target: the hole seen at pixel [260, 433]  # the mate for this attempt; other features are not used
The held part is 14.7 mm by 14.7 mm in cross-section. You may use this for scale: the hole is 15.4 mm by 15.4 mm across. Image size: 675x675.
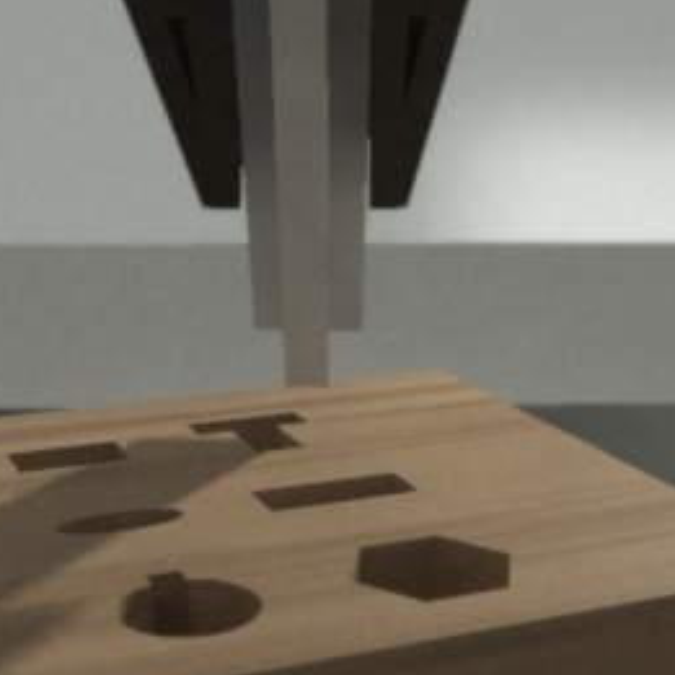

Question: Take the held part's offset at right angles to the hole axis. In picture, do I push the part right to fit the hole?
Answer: No
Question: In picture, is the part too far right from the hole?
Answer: Yes
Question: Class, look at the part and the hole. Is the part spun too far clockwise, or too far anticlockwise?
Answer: clockwise
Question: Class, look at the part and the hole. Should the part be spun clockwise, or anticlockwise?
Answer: anticlockwise
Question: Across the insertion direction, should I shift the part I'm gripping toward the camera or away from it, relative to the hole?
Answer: I should shift it toward the camera.
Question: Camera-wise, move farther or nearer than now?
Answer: Nearer
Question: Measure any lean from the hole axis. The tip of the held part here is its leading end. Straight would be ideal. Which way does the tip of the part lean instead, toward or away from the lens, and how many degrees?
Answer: Away from the lens, 33°
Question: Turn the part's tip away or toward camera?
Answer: toward
